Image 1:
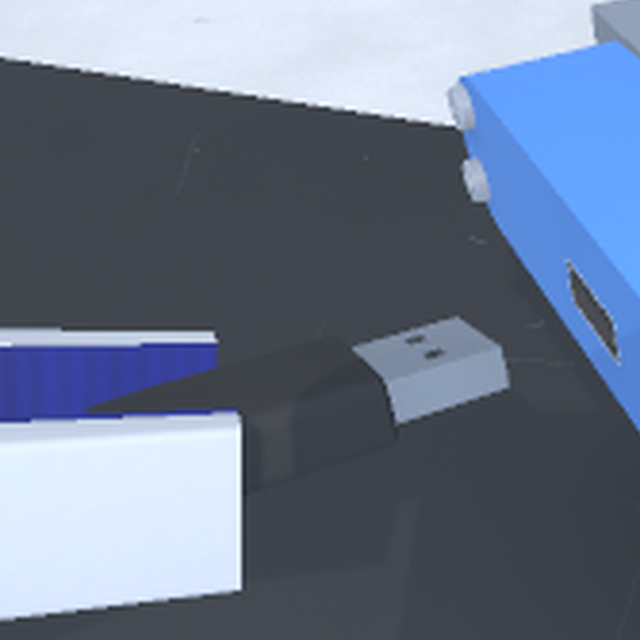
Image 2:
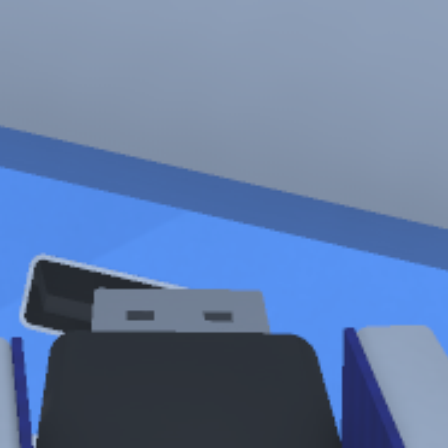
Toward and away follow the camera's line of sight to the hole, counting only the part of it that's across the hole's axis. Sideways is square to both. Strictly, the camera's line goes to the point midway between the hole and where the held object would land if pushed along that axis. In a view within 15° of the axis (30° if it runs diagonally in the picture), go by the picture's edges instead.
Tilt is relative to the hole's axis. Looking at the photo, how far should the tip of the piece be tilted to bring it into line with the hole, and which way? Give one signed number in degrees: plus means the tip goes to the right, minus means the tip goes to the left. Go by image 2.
-8°

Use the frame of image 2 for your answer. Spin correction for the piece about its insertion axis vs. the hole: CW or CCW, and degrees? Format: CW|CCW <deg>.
CW 15

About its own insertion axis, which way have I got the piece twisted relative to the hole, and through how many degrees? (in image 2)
Counterclockwise, through 15 degrees.

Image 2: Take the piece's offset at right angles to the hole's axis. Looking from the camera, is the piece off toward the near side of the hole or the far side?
Near side

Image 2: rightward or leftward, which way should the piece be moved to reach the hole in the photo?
leftward

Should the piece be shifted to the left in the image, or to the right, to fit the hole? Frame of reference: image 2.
It should be shifted to the left.
